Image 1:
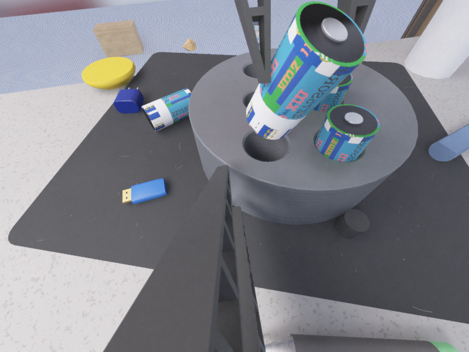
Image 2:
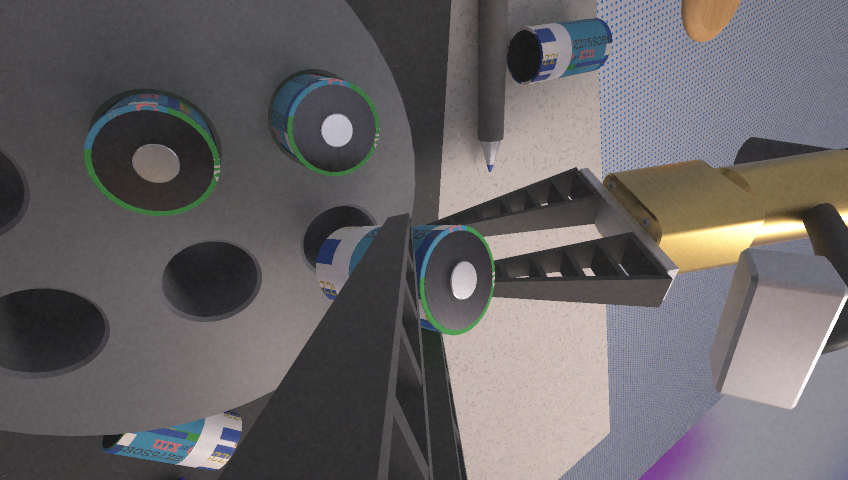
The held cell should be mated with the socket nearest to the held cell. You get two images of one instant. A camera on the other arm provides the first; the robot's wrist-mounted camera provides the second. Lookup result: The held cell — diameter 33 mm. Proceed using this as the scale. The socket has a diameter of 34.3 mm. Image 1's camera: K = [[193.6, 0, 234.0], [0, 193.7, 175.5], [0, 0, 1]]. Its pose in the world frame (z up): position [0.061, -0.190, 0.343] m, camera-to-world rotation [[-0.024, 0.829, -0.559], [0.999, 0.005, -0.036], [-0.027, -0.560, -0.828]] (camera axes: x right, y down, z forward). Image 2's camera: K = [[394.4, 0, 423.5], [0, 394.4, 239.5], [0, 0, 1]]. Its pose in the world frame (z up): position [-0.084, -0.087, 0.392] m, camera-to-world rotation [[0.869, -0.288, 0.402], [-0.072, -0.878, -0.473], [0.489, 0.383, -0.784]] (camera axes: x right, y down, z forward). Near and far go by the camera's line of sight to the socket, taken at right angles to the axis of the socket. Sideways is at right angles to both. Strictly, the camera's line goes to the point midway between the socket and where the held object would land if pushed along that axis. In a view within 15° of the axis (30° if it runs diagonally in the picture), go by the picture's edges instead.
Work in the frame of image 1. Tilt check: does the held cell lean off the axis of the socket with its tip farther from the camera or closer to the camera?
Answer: farther
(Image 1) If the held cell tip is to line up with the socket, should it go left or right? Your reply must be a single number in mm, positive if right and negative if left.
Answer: 1.1
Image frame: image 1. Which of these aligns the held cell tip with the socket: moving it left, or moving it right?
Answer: right
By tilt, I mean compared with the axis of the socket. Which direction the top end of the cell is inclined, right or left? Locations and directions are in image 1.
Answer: It is inclined to the right.
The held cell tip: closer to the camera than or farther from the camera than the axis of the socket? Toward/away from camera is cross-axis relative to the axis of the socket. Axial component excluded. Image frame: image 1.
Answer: farther
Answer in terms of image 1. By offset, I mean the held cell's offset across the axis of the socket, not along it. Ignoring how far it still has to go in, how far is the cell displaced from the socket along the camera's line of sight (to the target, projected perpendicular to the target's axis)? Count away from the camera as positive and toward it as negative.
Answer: +2.8 mm
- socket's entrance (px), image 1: (266, 143)
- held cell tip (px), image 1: (268, 118)
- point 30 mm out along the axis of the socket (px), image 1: (271, 110)
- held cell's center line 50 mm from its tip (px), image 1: (315, 55)
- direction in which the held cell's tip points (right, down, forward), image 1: [-0.25, 0.28, 0.93]
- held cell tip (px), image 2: (352, 265)
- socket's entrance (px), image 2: (342, 242)
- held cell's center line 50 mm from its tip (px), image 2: (436, 276)
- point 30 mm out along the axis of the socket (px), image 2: (366, 271)
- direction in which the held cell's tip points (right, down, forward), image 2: [-0.67, -0.02, 0.74]
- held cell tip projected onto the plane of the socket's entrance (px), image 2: (336, 245)
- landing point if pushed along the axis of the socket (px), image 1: (265, 140)
